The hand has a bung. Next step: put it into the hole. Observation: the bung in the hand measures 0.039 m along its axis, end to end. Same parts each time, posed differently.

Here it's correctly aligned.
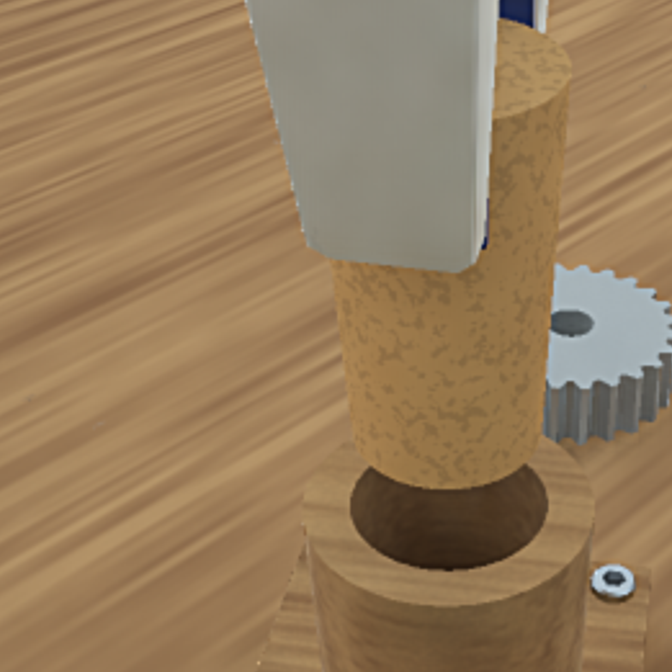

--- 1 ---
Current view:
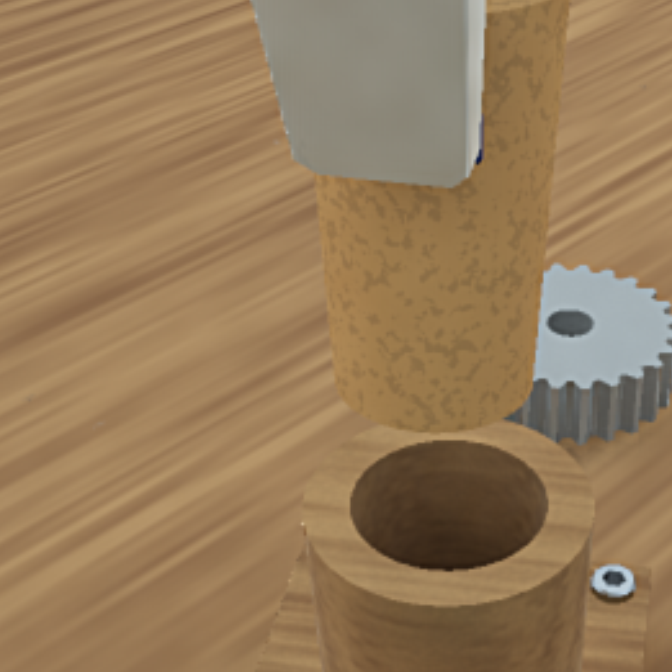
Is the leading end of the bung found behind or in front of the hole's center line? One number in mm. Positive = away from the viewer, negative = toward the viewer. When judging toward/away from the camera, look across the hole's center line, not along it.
-1.4
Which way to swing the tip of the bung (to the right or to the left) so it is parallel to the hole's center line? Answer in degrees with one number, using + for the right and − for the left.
+1
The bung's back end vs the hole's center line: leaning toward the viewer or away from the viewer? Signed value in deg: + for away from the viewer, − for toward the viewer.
+3
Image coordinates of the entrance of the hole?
(449, 502)
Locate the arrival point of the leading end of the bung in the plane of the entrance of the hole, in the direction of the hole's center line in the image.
(438, 510)

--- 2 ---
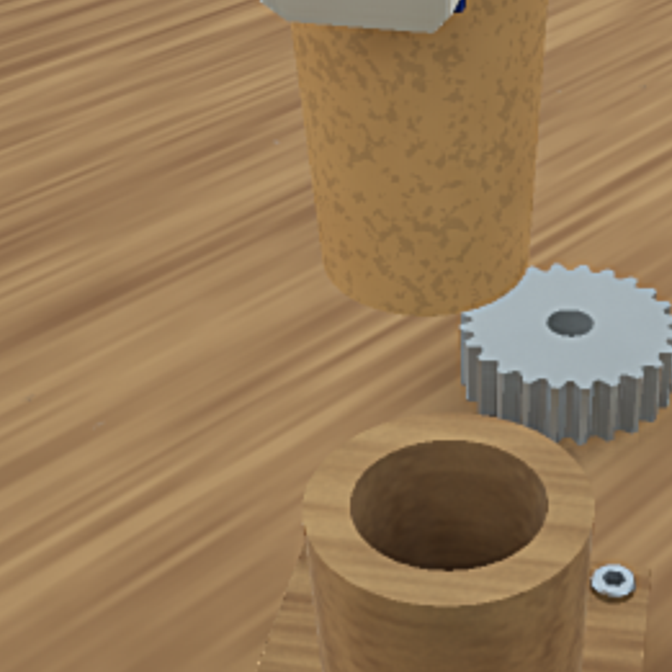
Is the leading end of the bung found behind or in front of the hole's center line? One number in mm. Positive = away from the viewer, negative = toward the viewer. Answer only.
+3.0
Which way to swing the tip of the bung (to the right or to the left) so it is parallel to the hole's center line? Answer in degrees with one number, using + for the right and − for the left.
0
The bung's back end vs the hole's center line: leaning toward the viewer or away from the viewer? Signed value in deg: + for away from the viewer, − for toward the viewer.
-2
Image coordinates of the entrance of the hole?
(449, 502)
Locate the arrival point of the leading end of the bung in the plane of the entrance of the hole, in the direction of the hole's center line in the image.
(433, 484)

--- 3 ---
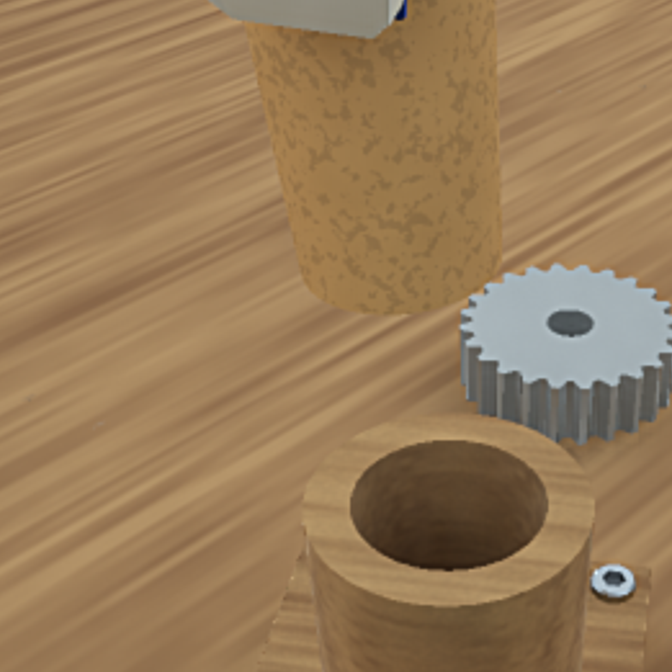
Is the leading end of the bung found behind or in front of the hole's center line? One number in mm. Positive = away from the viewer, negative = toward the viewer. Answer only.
+5.0
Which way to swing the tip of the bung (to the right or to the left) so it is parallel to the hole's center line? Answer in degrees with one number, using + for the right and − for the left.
-4
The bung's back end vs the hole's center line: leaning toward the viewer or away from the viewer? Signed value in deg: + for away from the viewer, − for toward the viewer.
+1
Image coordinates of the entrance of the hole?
(449, 502)
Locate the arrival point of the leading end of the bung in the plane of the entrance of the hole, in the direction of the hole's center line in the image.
(412, 474)

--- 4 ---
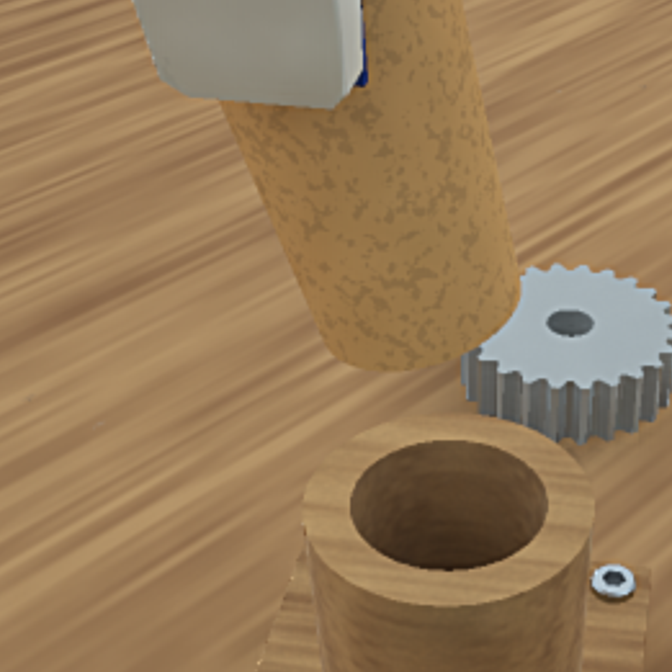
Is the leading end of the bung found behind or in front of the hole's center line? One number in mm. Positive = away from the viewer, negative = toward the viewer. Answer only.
-0.9
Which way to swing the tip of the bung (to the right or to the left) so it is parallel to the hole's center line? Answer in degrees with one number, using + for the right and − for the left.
-13
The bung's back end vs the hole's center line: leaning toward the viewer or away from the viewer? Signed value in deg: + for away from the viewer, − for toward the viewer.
-1
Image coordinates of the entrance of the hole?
(449, 502)
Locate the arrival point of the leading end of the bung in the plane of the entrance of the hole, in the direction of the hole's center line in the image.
(428, 507)

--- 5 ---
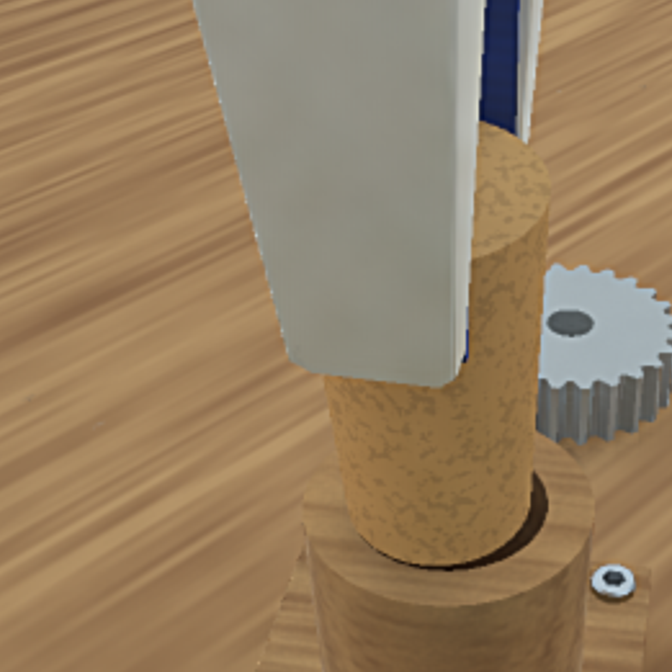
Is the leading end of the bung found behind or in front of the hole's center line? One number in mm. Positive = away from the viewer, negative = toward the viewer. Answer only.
-1.7
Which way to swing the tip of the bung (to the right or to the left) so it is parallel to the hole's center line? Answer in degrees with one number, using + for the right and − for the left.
-1
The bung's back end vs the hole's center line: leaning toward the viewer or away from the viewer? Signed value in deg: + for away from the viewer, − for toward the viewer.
-6
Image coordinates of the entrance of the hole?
(449, 502)
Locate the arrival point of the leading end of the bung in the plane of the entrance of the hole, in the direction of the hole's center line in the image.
(439, 512)

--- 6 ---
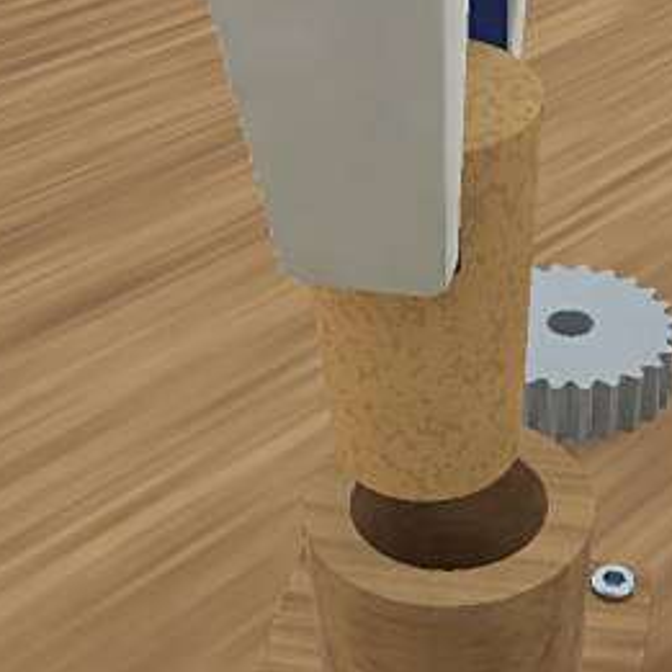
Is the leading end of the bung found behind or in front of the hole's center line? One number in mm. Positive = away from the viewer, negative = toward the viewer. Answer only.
+1.5
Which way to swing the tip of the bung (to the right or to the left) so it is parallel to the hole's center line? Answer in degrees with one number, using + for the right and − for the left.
0
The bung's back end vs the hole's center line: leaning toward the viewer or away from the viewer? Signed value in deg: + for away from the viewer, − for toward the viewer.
-2
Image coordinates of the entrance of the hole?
(449, 502)
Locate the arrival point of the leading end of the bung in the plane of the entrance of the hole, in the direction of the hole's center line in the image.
(430, 493)

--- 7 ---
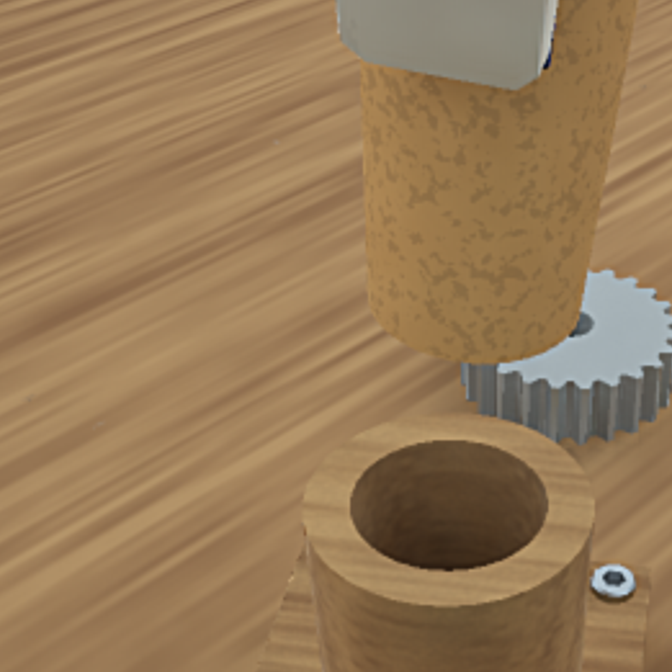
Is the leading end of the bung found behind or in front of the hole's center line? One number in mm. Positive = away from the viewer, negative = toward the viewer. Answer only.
-4.1
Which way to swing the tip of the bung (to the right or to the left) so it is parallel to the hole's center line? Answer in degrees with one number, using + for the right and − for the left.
+4
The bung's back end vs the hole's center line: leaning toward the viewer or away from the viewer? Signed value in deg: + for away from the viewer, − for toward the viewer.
-2
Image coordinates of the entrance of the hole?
(449, 502)
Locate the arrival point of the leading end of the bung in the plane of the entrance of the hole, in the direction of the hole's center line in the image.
(475, 526)
